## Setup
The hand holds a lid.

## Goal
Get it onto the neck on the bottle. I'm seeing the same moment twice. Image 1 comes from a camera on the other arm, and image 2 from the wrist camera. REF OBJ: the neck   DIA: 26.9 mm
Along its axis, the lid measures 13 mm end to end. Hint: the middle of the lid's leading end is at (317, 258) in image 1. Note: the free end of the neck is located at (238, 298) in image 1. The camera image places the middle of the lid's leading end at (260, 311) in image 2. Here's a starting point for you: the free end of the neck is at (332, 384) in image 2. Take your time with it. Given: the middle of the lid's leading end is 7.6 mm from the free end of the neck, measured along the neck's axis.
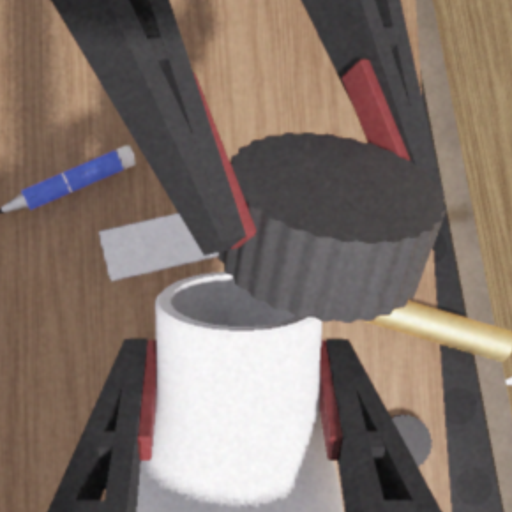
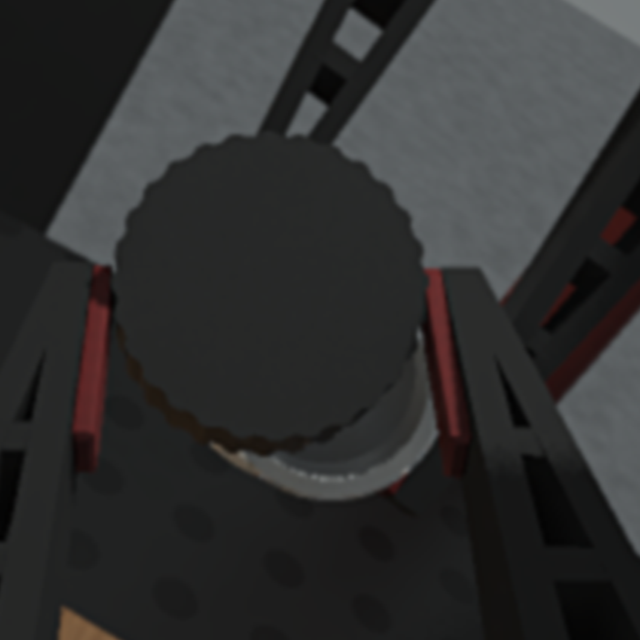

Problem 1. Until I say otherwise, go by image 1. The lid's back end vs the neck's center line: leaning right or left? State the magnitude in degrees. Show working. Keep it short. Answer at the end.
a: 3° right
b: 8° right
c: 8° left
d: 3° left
Leading end at (317, 258)
10 mm back along its center line: (331, 201)
If it were straight, that would be at (321, 194)
The difference has a component of 9.6 px right
At about 6.84 px/mm, that's 9.6 / 6.84 = 1.4 mm
Its back end leans asin(1.4 / 10) = 8° that way, so its leading end points left
Answer: b

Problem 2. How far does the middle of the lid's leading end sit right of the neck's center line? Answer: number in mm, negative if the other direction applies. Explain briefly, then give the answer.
Leading end at (317, 258), neck at (238, 298)
Gap along the axis ≈ 7.6 mm
Pushed straight on, it lands at (314, 304)
Its miss has a component of 76.3 px right
Scale that way ≈ 6.27 px/mm
Offset = 76.3 / 6.27 = 12.2 mm
Answer: +12.2

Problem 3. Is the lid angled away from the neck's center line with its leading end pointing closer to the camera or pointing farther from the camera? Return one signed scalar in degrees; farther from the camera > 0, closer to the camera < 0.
+15

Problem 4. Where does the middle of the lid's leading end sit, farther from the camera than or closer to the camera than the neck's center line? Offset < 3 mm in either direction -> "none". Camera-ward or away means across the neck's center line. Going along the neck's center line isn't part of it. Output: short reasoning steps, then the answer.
Leading end at (317, 258), neck at (238, 298)
Gap along the axis ≈ 7.6 mm
Pushed straight on, it lands at (314, 304)
Its miss has a component of 2.6 px closer to the camera
Scale that way ≈ 2.34 px/mm
Offset = 2.6 / 2.34 = 1.1 mm
Answer: none

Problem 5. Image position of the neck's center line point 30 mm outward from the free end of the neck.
(241, 105)

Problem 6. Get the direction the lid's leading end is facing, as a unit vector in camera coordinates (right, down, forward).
[-0.12, 0.75, 0.65]

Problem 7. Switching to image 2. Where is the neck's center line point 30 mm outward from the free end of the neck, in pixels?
(358, 422)

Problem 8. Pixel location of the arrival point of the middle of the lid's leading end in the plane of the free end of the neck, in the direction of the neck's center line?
(258, 306)
